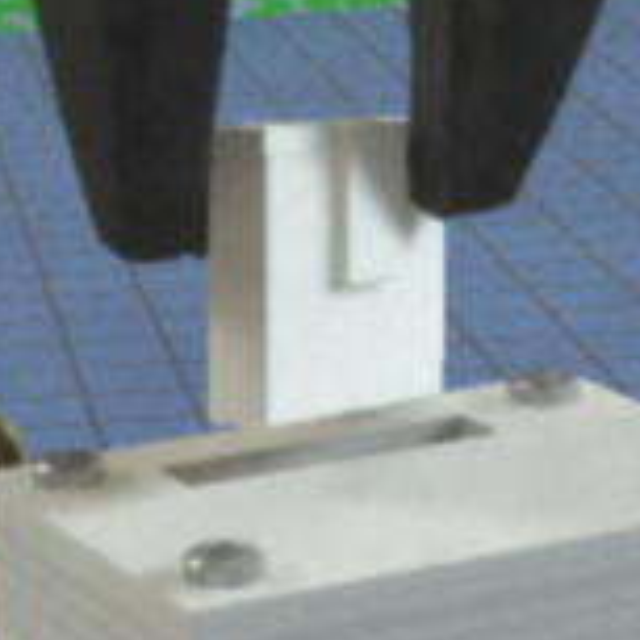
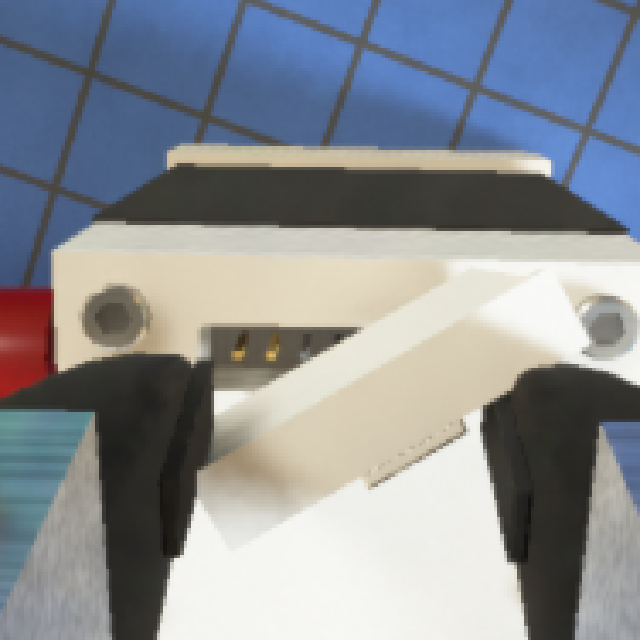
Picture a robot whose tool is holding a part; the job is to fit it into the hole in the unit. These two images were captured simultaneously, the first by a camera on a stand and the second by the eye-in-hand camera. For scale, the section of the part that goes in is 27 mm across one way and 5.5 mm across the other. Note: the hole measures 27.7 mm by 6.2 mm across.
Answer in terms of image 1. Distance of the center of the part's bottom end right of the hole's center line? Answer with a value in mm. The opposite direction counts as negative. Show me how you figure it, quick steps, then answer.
Leading end at (328,409), hole at (329,450)
Gap along the axis ≈ 3.3 mm
Pushed straight in, it lands at (329,450)
Its miss has a component of 0.0 px right
Scale that way ≈ 12.76 px/mm
Offset = 0.0 / 12.76 = 0.0 mm
So: 0.0
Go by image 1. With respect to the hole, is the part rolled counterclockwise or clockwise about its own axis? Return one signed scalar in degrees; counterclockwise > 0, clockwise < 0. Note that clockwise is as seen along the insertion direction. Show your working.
Across its leading end, its midline runs from (298,407) to (359,412)
Matched to the hole, that would run from (312,406) to (345,413)
So it's rolled about 30° counterclockwise
So: 30
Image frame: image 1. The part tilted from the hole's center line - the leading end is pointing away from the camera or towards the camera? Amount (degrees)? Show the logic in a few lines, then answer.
If it were straight, the part would be seen about 74° from end-on
It's seen about 84° from end-on
Its back end leans 84 - 74 = 10° away from the camera, so its leading end points towards the camera
So: 10° towards
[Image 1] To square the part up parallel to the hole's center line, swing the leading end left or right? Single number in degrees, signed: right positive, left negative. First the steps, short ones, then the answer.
Leading end at (328,409)
20 mm back along its center line: (329,156)
If it were straight, that would be at (322,162)
The difference has a component of 7.6 px right
At about 12.98 px/mm, that's 7.6 / 12.98 = 0.6 mm
Its back end leans asin(0.6 / 20) = 2° that way, so its leading end points left
So: 2
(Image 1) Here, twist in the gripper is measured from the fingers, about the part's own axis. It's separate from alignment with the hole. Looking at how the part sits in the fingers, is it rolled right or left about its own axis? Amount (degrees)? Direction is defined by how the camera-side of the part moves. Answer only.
31° right
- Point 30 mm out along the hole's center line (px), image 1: (320,77)
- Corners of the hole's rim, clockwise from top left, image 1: (155,468), (462,414), (502,432), (190,488)
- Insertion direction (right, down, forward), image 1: [0.07, 0.96, 0.26]
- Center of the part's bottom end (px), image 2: (354,370)
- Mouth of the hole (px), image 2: (354,361)
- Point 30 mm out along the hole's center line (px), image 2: (353,474)
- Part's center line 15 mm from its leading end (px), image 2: (376,394)
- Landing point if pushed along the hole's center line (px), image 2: (354,361)
